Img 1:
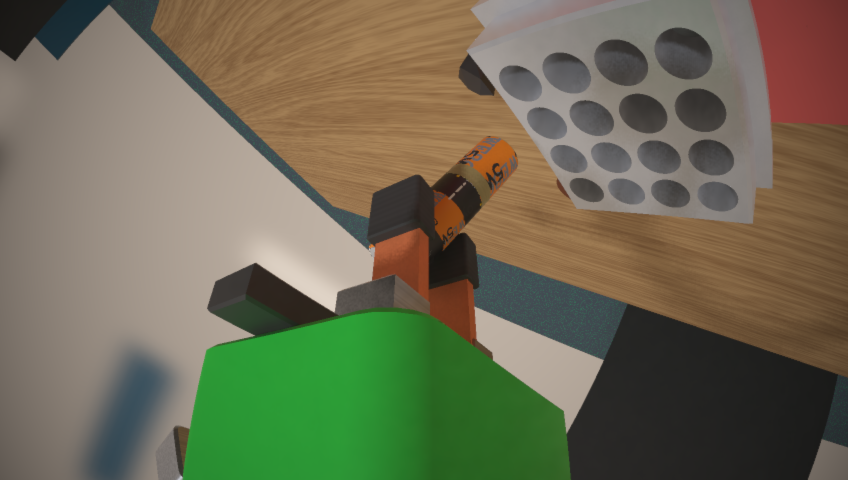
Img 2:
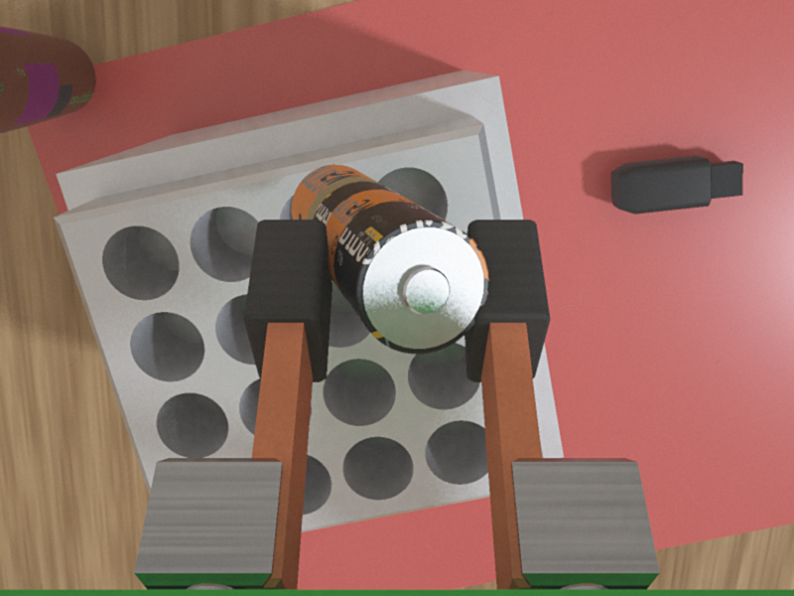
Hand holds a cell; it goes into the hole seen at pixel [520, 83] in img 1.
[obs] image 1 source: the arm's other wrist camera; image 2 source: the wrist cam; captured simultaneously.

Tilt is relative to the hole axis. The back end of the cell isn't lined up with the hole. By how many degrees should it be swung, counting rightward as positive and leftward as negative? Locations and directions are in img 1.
+11°
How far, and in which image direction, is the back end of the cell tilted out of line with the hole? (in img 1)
11° to the left
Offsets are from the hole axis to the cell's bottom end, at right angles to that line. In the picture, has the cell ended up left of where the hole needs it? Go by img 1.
No
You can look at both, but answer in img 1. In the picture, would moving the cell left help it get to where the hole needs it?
Yes
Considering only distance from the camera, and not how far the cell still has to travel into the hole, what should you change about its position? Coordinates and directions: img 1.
Move it closer to the camera
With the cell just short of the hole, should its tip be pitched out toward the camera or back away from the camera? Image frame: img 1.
Out toward the camera
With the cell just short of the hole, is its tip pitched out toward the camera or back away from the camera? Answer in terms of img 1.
Back away from the camera
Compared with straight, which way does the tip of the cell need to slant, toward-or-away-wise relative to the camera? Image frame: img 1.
Toward the camera
